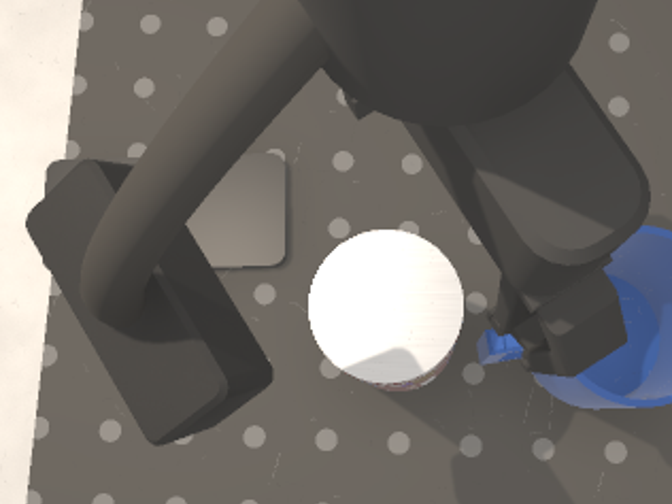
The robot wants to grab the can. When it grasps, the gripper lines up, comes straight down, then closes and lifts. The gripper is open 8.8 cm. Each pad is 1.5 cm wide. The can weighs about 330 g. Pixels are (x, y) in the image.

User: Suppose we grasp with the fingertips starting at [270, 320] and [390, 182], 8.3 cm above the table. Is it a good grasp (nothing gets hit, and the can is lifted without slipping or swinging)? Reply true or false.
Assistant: false
